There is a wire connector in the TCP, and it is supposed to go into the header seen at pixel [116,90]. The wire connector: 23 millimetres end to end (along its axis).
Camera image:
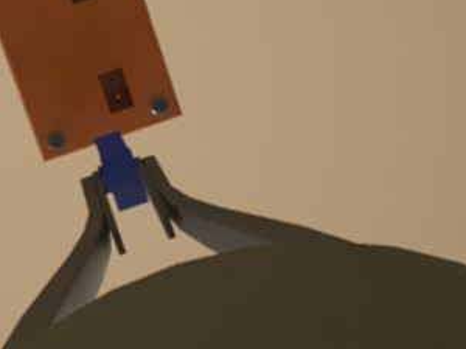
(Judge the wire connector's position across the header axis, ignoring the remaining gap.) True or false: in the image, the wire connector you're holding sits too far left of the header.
True

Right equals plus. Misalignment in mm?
-3.0 mm

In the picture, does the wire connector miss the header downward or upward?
It misses downward in the picture.

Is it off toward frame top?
No

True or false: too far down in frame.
True
